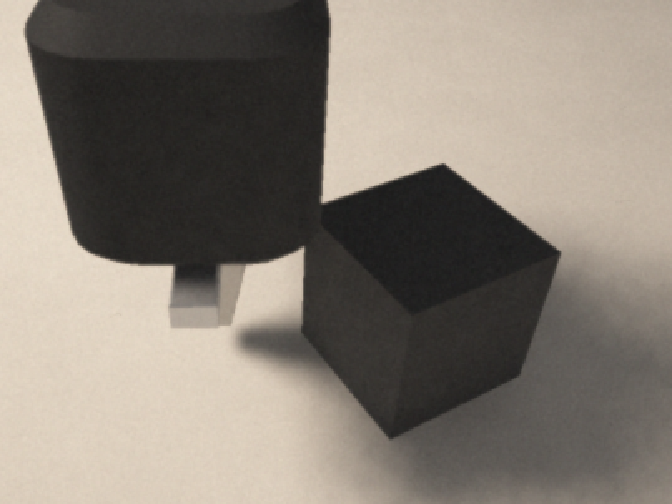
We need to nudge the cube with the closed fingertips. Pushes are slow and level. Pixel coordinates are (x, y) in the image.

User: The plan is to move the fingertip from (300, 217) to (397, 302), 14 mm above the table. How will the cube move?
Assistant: It slides along with almost no turn.
